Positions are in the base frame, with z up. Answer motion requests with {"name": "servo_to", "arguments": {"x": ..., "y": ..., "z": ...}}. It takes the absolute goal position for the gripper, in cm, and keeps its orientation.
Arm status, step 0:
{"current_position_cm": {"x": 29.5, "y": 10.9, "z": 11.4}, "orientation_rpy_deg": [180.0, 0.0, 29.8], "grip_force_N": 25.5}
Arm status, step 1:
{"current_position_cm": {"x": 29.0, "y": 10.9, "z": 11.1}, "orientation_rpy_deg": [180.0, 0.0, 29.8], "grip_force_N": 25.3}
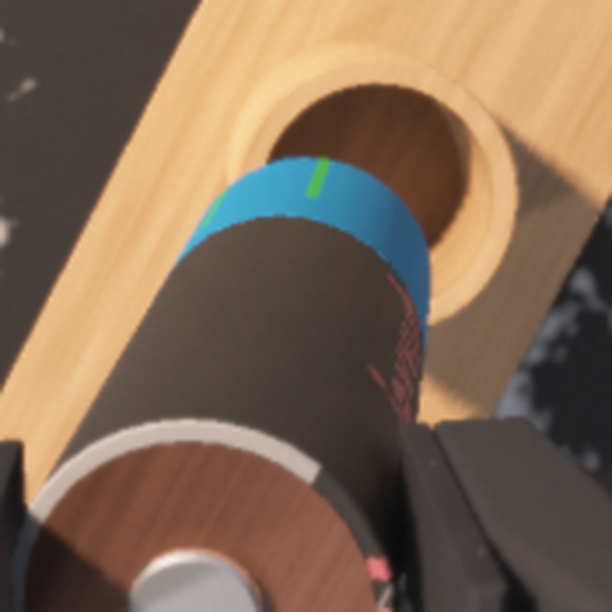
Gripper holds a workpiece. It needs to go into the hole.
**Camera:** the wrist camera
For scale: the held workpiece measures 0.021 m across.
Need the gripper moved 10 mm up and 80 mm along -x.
{"name": "servo_to", "arguments": {"x": 21.0, "y": 10.9, "z": 12.1}}
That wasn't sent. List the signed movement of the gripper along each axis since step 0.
{"x": -0.5, "y": 0.0, "z": -0.3}
